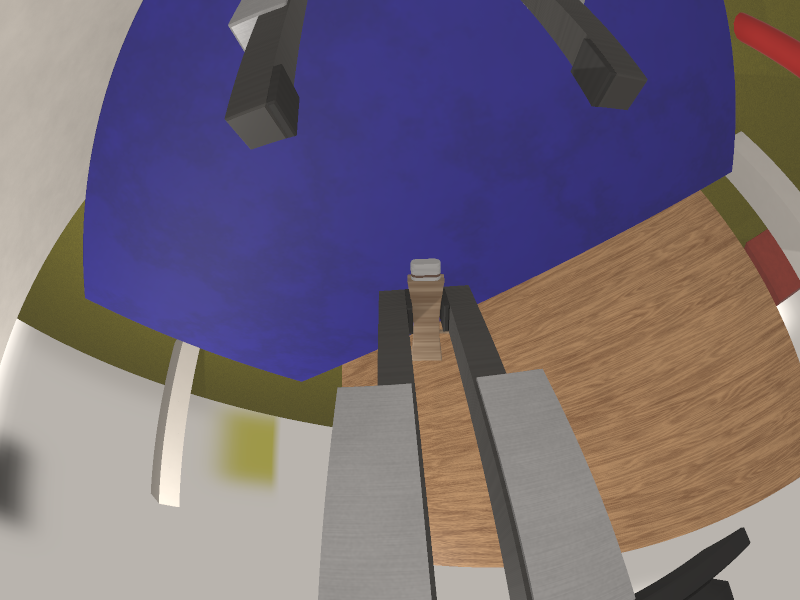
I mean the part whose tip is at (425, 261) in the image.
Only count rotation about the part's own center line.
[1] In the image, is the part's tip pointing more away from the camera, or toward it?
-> Toward
